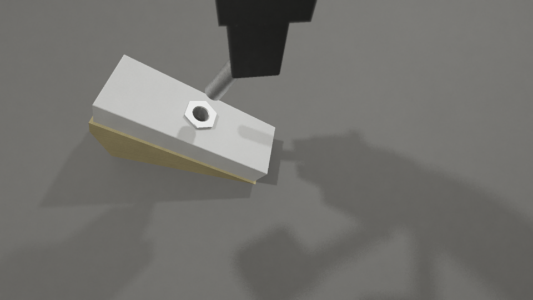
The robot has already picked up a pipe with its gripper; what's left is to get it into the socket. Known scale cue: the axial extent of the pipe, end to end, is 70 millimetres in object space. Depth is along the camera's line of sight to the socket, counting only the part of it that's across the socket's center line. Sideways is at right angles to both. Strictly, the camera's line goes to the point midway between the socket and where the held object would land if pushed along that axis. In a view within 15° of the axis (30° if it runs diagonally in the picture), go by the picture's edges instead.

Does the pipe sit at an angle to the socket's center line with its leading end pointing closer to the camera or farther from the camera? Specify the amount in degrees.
closer, 5°
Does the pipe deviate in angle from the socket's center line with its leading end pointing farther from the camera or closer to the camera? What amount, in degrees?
closer, 5°
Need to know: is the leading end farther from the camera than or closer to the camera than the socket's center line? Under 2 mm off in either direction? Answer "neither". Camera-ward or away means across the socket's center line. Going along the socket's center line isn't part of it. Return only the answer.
neither
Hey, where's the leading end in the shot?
(212, 93)
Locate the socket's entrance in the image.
(201, 113)
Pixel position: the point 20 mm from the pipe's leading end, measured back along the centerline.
(230, 72)
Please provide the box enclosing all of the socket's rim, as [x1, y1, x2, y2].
[193, 106, 208, 121]
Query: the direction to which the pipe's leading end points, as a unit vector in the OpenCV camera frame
[-0.60, 0.37, 0.71]
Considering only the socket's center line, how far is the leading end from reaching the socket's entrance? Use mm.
24 mm
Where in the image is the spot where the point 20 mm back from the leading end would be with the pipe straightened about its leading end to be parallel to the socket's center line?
(226, 72)
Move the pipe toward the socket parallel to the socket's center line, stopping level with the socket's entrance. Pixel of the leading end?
(200, 112)
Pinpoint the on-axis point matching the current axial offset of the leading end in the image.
(214, 94)
